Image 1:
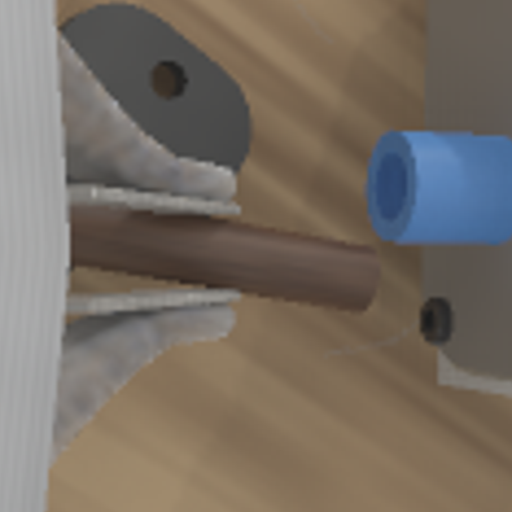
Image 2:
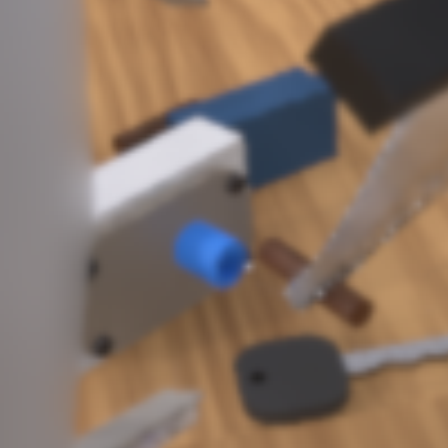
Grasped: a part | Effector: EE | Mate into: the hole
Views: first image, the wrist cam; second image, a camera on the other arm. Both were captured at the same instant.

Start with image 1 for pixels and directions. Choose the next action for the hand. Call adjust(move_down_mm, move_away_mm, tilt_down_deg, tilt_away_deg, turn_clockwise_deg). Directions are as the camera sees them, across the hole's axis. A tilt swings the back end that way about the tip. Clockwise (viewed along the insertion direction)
adjust(-9.3, 0.4, 8, 1, 0)
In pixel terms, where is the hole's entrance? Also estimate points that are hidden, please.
[390, 185]
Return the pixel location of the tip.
[363, 279]
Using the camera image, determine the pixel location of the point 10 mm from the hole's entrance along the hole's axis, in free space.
[298, 182]
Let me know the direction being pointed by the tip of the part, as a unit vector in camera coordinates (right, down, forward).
[0.89, 0.15, 0.44]
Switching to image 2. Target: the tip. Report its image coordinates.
[269, 250]
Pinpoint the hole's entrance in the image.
[230, 265]
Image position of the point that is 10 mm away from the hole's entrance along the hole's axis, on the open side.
[262, 282]
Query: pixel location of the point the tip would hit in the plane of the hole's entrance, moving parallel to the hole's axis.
[260, 245]
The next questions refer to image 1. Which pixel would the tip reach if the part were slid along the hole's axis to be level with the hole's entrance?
[390, 279]
